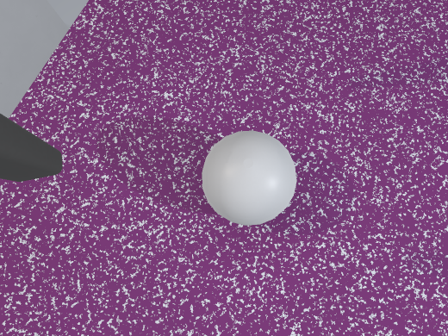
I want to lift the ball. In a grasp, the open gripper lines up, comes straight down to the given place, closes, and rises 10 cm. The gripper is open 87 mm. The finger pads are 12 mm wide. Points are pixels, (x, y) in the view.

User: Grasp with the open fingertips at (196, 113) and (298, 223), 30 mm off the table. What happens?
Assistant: It's held firmly, and lifts cleanly.
